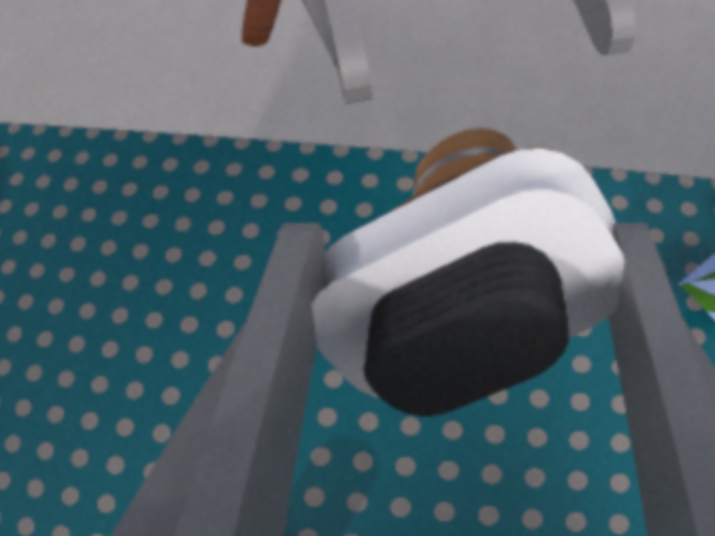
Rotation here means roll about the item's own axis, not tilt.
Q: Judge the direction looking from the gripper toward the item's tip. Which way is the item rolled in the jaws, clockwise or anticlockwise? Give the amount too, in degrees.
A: 31 degrees anticlockwise

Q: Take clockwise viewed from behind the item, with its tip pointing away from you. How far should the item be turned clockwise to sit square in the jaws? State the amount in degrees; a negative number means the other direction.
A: +31

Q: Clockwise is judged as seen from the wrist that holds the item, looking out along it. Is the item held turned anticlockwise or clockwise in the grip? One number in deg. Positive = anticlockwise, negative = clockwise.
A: +31
